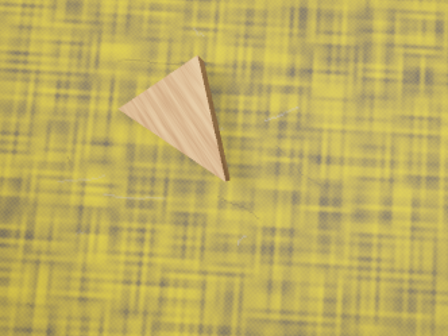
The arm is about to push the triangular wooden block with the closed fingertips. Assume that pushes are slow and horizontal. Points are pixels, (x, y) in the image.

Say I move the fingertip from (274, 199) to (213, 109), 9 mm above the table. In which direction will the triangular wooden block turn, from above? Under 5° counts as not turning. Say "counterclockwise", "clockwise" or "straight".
straight
